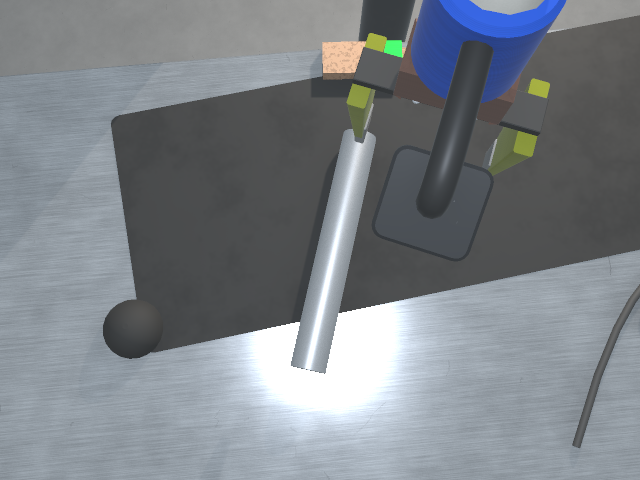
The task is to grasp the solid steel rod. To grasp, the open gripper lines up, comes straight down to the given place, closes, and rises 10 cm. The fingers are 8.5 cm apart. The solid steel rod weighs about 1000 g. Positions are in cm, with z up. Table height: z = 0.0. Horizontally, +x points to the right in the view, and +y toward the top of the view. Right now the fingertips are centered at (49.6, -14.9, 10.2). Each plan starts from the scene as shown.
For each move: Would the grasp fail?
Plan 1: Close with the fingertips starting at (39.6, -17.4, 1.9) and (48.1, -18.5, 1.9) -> Yes.
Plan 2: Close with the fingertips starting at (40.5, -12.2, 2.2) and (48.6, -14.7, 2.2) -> Yes.
